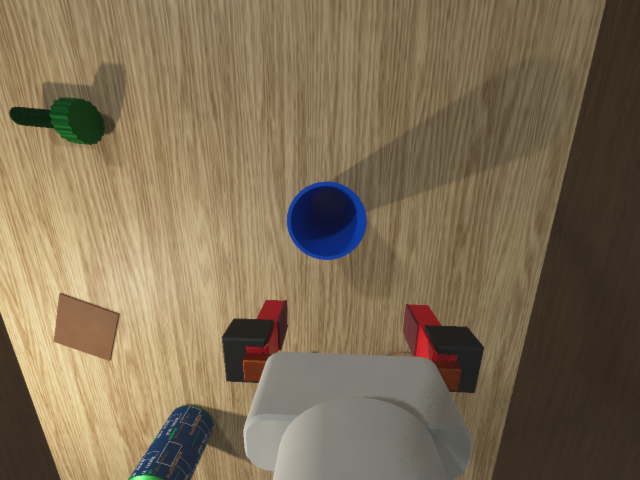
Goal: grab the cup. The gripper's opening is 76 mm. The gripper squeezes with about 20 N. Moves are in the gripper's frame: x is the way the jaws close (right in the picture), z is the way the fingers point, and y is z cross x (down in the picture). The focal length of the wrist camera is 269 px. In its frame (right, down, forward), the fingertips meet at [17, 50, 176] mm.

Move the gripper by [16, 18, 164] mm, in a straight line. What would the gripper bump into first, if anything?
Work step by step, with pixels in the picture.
Path of the gripper's tip: [345, 315] to [351, 258]
Height above the table: 183 mm to 19 mm
Nothing is in the way.
Answer: Nothing

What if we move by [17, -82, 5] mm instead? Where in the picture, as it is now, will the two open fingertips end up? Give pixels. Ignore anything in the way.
[314, 187] and [444, 189]

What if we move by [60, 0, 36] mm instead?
[371, 291] and [471, 294]
